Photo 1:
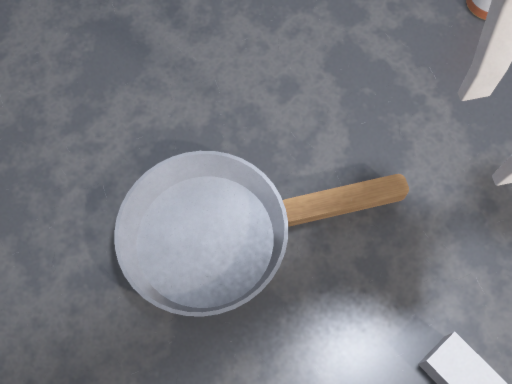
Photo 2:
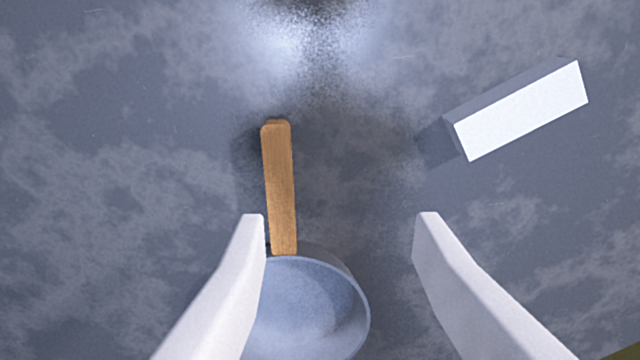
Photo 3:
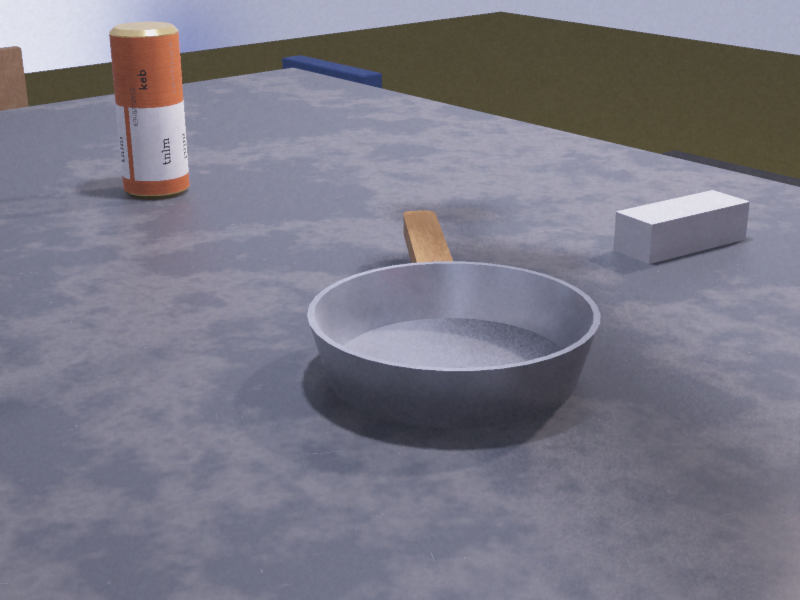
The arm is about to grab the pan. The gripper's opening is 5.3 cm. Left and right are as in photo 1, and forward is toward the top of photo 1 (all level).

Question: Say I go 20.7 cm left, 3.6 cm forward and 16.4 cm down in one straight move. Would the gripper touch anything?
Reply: Yes.
